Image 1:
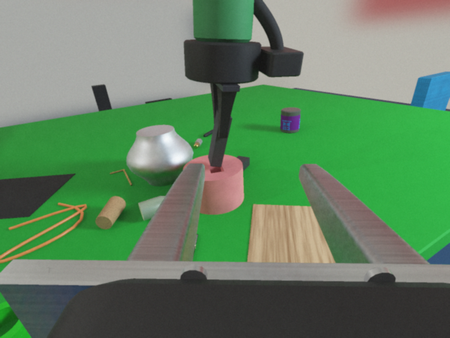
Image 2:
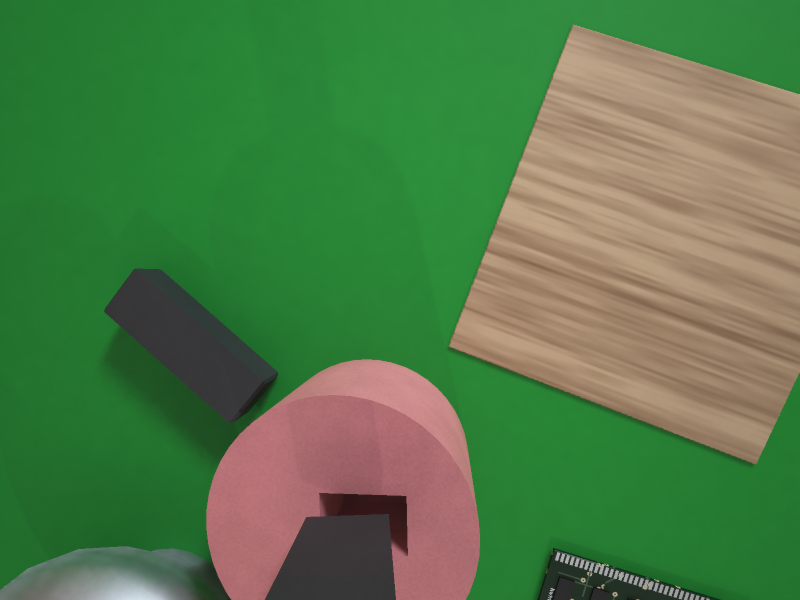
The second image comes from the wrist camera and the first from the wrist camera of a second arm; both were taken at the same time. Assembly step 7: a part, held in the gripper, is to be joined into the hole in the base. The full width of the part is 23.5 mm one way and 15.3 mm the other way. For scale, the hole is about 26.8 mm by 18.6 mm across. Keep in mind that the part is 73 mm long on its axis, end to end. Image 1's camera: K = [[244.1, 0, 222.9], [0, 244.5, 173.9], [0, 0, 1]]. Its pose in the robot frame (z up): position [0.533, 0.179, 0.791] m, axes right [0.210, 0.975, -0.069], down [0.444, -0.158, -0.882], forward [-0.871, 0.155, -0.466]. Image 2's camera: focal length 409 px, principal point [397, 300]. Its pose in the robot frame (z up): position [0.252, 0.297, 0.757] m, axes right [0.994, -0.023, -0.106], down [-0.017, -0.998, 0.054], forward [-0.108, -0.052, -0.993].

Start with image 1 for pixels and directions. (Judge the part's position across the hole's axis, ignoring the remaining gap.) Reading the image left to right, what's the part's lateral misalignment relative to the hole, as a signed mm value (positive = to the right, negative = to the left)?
-1.4 mm
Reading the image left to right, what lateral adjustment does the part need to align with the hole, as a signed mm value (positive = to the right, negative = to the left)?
+1.4 mm
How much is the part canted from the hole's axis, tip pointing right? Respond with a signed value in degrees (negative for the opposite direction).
-14.6
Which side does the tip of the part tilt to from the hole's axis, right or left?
Left
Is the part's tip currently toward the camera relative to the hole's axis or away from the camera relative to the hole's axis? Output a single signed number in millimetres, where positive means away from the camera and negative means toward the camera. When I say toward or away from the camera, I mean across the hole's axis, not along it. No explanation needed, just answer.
+2.9
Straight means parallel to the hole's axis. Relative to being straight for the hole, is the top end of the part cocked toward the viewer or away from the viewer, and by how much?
Toward the viewer, 7.3°
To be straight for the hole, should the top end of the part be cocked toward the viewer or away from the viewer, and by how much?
Away from the viewer, 7.3°
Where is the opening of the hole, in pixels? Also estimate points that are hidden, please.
[215, 168]
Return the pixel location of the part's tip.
[214, 162]
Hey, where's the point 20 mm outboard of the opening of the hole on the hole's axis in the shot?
[214, 155]
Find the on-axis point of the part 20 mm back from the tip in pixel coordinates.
[216, 150]
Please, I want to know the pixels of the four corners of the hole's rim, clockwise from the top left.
[207, 165], [220, 163], [224, 171], [211, 173]
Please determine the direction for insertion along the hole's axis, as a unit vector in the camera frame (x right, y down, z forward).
[0.07, 0.88, 0.47]
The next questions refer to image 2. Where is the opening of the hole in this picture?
[363, 524]
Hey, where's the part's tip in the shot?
[347, 543]
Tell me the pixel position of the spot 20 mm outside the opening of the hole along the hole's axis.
[348, 571]
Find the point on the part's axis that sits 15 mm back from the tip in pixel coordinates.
[343, 567]
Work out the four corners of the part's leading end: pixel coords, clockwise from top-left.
[311, 519], [384, 517], [385, 566], [310, 569]
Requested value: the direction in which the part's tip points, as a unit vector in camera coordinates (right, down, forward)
[-0.05, 0.18, 0.98]
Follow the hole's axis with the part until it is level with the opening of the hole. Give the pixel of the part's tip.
[353, 527]
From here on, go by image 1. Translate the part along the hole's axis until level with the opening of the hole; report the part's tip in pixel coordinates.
[214, 167]
